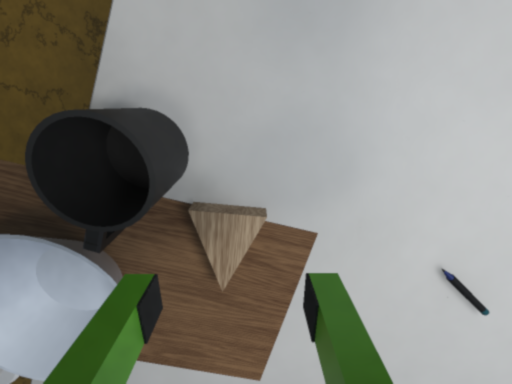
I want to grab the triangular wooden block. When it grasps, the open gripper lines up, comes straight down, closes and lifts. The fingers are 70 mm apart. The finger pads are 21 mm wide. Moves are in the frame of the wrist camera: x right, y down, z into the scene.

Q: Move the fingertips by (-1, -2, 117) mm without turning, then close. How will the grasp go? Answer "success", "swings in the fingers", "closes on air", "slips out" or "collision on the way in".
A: collision on the way in

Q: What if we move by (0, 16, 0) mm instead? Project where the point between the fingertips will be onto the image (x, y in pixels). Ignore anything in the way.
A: (232, 324)

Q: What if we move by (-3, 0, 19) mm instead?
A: (230, 276)

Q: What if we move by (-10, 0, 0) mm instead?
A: (211, 289)

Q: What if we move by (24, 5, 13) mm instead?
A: (279, 290)
